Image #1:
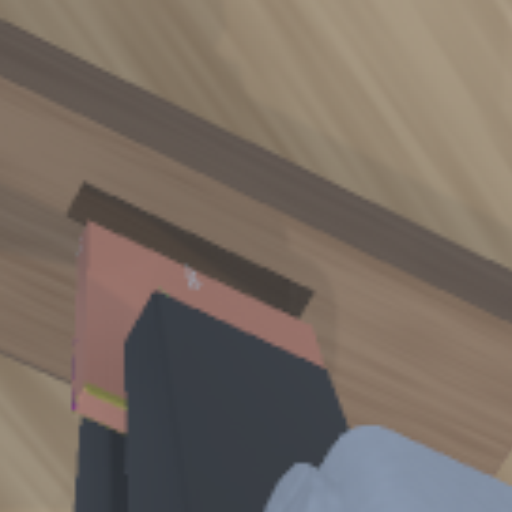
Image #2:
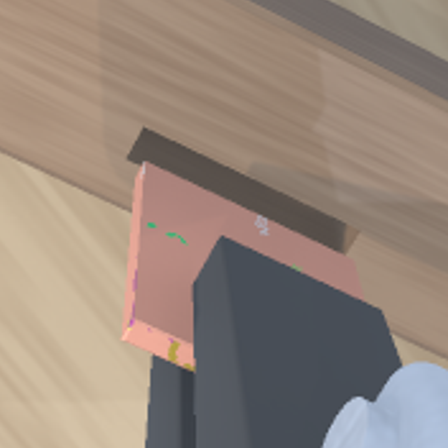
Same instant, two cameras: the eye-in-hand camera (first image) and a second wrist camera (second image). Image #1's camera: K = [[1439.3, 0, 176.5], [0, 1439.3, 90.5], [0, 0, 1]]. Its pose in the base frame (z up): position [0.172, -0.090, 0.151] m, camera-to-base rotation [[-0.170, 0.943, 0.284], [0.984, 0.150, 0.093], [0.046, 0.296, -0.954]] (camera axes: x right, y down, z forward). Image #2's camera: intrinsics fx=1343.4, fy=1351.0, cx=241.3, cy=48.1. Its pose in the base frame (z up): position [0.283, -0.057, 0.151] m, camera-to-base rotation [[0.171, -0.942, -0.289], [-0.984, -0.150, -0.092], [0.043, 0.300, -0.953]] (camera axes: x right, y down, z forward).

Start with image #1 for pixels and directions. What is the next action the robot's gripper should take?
It's lined up and straight, so slide it straight in.
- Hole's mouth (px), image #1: (191, 254)
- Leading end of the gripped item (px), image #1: (197, 282)
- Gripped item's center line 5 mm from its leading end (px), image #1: (200, 305)
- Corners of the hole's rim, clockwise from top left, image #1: (83, 181), (315, 291), (295, 324), (64, 216)
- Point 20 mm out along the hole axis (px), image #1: (204, 348)
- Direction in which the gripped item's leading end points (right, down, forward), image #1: [-0.05, -0.29, 0.95]
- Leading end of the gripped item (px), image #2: (245, 218)
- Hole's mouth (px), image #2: (244, 195)
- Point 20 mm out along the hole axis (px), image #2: (254, 283)
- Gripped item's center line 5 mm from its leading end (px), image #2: (248, 240)
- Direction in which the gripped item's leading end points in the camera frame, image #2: [-0.04, -0.30, 0.95]
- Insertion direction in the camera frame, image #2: [-0.04, -0.30, 0.95]
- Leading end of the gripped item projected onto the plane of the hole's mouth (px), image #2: (243, 193)
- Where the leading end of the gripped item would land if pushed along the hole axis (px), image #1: (193, 255)
